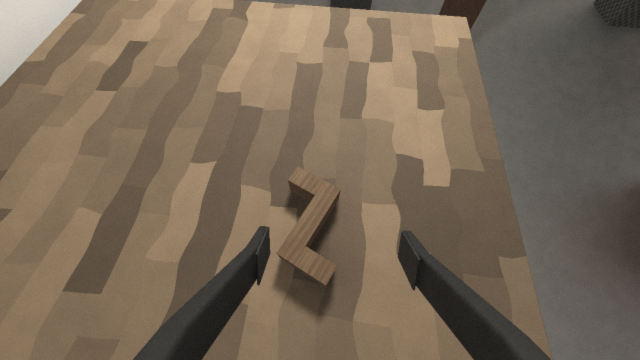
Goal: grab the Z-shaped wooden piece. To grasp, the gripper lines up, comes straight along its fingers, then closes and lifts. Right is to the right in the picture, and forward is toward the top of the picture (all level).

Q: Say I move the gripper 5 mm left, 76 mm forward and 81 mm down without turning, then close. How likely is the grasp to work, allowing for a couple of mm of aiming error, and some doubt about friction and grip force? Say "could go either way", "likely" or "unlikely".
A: could go either way

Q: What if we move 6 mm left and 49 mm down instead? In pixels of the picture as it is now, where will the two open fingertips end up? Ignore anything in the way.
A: (272, 253) and (374, 256)

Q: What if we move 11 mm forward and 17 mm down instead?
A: (275, 230) and (390, 233)

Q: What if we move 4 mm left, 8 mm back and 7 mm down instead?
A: (265, 254) and (392, 258)

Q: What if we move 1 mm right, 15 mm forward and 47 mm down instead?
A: (282, 234) and (382, 237)
